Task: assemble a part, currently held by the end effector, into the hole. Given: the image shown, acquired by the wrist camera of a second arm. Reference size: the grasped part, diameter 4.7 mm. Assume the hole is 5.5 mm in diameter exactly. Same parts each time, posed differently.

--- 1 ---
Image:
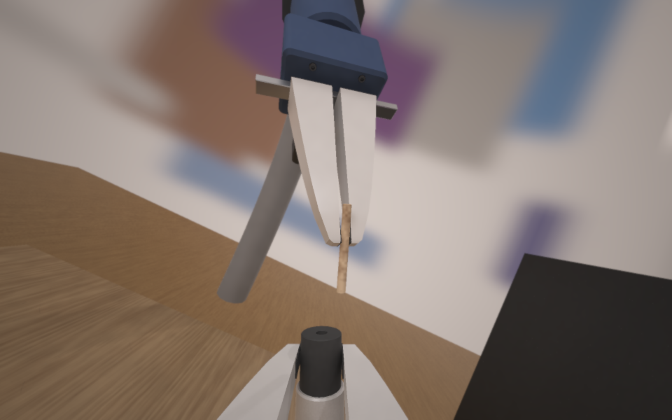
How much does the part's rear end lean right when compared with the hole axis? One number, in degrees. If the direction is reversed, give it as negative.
3.5
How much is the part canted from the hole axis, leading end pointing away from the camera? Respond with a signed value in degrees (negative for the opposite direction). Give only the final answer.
9.0
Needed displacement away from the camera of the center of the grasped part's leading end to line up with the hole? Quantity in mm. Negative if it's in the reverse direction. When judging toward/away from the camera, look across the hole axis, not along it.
-2
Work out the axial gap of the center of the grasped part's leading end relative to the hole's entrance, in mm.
18

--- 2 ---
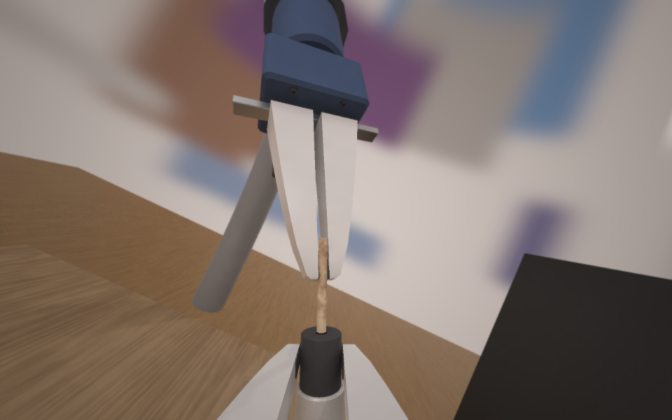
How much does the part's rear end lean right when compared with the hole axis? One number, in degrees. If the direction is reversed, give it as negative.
0.0
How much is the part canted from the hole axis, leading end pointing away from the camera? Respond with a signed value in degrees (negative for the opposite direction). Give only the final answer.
0.0
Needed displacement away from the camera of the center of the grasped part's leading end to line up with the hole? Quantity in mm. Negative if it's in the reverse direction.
0
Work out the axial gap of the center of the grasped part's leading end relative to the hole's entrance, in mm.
0

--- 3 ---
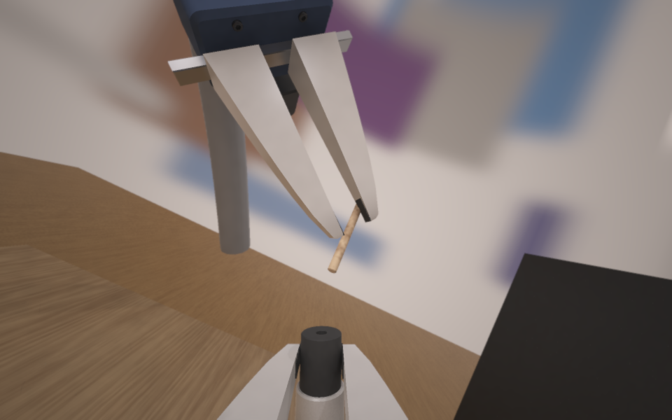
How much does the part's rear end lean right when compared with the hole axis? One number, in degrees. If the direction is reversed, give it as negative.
21.8
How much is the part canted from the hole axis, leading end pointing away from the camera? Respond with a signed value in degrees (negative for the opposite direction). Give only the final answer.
-27.2
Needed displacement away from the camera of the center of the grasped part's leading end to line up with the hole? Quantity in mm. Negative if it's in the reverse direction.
3
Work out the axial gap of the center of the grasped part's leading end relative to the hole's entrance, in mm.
29
